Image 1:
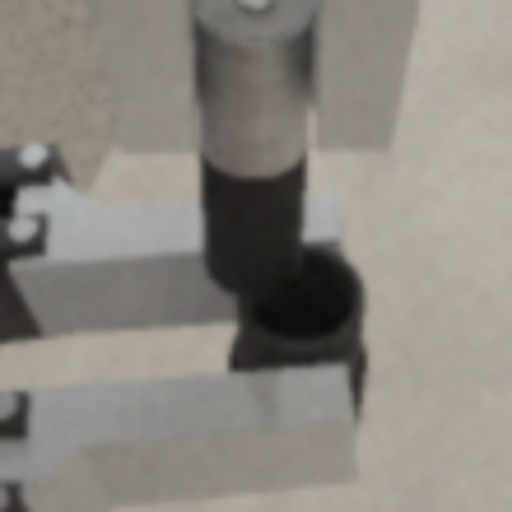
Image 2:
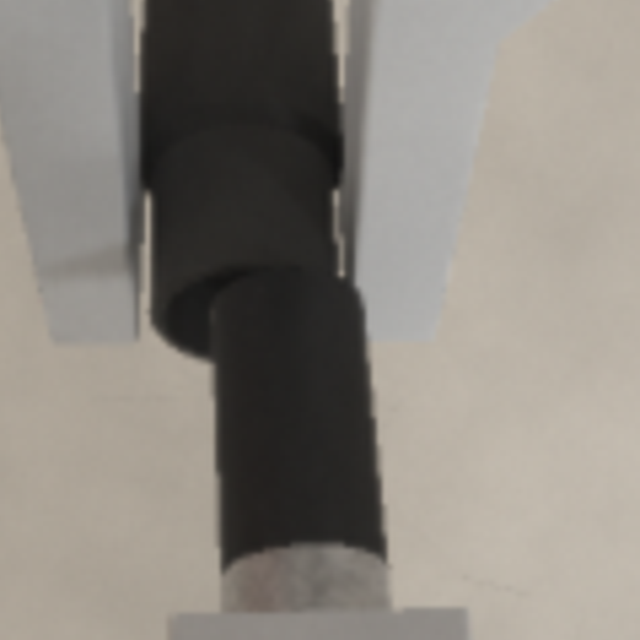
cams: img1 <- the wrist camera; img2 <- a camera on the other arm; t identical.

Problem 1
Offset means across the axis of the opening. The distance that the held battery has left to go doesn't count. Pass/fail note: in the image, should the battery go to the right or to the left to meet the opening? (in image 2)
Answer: To the left

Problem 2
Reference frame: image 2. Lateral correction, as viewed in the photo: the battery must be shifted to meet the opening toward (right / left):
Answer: Left

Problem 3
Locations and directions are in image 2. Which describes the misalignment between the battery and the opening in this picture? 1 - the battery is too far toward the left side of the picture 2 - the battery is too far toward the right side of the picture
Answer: 2

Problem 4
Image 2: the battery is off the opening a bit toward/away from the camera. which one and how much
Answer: toward, 7.0 mm

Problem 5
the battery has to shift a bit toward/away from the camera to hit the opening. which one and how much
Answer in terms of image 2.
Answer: away, 7.0 mm
